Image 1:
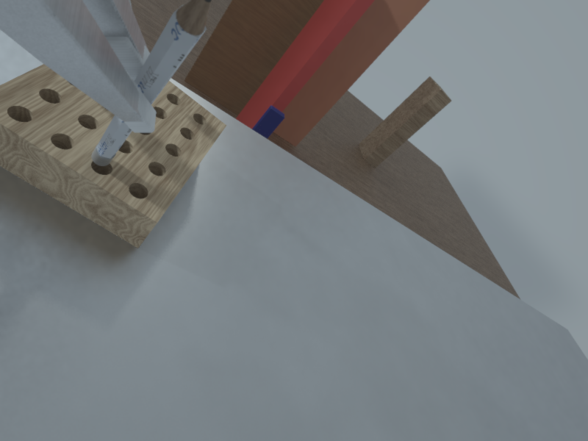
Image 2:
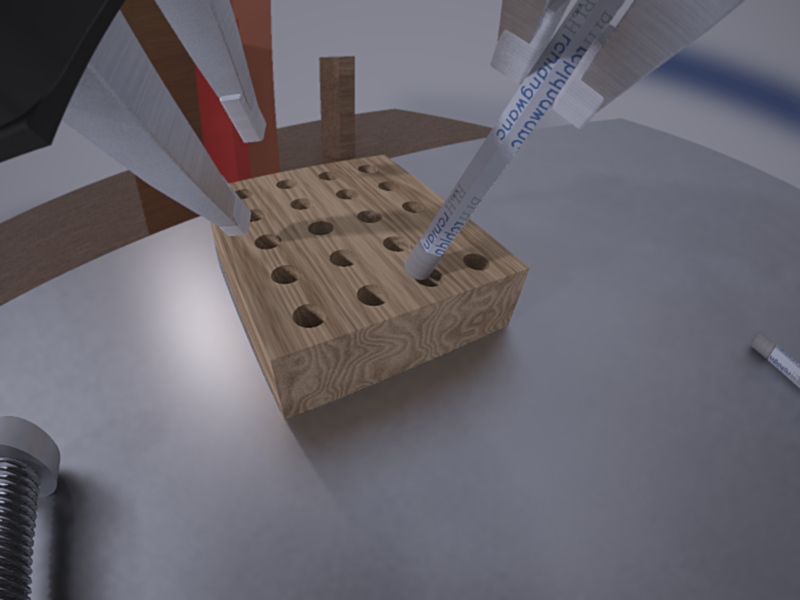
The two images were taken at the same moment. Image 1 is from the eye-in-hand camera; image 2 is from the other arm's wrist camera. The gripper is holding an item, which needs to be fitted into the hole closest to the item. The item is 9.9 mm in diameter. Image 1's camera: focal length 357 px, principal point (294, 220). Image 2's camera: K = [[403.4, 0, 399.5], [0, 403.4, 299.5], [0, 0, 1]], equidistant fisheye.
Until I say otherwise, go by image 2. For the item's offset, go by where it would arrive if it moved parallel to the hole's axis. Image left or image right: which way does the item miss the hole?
Image left
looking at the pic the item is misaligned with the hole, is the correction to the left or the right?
to the right
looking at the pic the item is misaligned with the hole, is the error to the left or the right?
to the left
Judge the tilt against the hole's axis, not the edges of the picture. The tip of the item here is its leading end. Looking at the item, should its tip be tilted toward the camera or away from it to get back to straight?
toward
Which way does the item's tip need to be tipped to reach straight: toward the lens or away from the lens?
Toward the lens, by 9°.
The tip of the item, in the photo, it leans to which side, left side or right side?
left
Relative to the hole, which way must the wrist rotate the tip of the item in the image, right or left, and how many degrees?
Right, 18 degrees
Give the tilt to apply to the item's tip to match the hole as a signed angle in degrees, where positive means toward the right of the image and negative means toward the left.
+18°
